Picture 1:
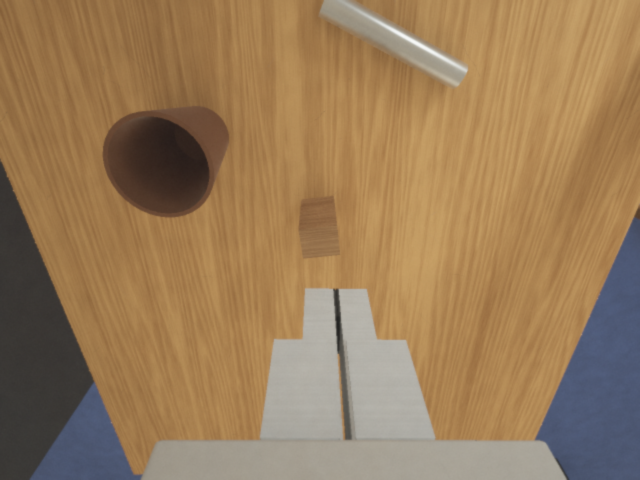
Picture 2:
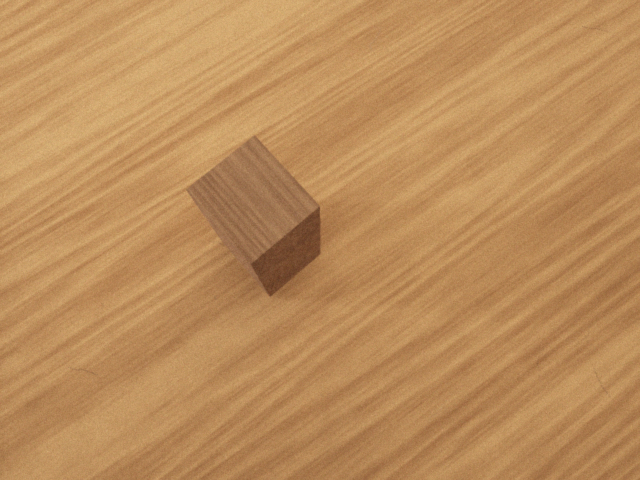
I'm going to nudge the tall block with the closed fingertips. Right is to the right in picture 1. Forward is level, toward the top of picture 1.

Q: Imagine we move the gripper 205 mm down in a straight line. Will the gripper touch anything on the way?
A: No
